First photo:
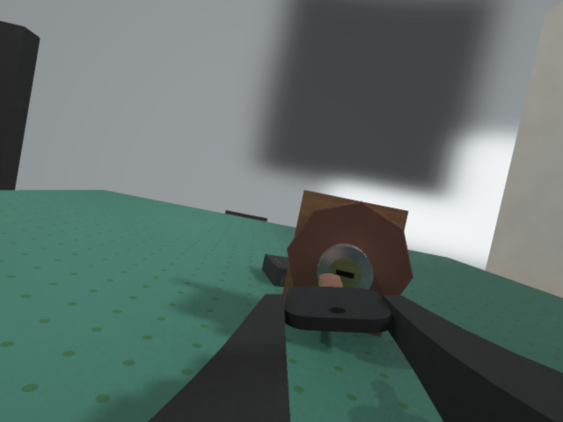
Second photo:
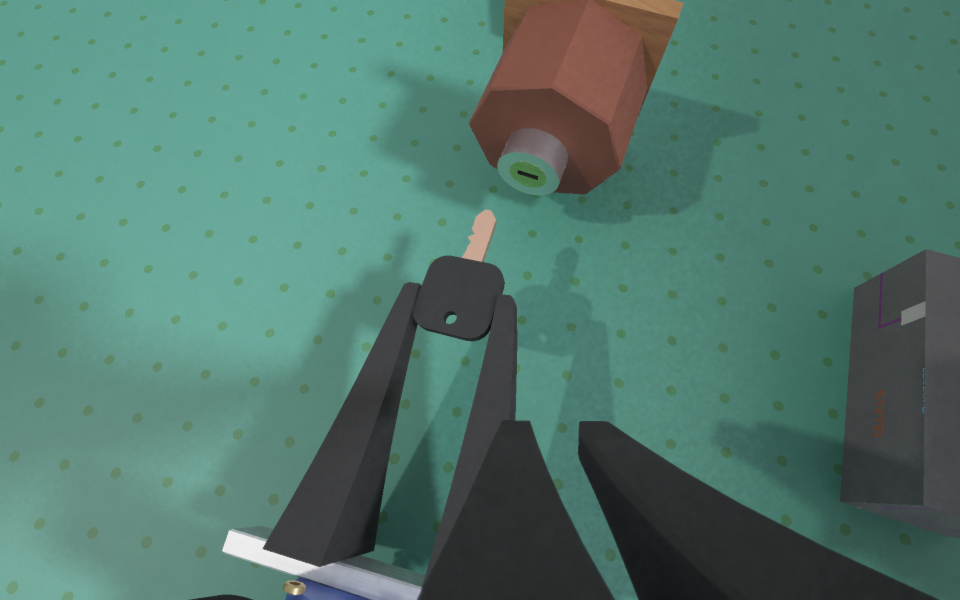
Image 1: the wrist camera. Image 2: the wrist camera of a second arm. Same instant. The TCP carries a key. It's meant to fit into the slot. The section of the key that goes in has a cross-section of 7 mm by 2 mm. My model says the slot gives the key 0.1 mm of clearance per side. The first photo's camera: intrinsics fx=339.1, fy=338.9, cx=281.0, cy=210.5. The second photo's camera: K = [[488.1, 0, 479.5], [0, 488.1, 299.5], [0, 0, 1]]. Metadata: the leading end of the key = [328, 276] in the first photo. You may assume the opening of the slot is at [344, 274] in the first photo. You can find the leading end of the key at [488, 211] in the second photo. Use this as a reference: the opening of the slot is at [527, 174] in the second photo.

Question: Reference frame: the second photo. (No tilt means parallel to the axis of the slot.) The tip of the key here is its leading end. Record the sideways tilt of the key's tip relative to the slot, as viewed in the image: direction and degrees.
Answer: Left, 4°
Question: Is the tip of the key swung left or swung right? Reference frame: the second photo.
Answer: It's swung left.
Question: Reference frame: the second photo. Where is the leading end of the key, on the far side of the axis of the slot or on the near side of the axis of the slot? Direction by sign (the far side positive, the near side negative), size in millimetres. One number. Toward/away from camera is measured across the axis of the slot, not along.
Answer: -0.3
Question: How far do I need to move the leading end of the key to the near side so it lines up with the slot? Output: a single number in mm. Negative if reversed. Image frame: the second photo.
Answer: -0.3
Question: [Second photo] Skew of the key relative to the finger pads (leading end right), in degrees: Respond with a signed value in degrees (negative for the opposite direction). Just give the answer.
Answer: 5
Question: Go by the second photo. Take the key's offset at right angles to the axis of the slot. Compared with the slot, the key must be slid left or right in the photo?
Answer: Right
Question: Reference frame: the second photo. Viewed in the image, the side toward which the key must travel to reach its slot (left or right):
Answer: Right
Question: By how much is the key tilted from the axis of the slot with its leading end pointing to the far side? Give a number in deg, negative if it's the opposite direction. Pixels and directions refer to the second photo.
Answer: -1
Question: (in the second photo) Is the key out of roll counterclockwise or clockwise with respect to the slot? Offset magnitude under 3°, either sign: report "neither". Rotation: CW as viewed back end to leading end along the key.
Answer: Counterclockwise
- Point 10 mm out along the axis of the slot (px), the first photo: [346, 279]
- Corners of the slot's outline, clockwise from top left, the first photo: [336, 269], [354, 273], [353, 279], [335, 274]
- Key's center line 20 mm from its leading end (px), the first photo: [331, 293]
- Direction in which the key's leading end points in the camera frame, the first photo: [0.08, -0.05, 1.00]
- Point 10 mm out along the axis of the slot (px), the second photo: [517, 199]
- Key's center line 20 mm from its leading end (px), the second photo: [469, 266]
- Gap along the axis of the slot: 18.7 mm
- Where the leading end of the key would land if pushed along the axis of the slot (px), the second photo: [508, 166]
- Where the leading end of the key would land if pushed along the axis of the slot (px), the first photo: [328, 266]
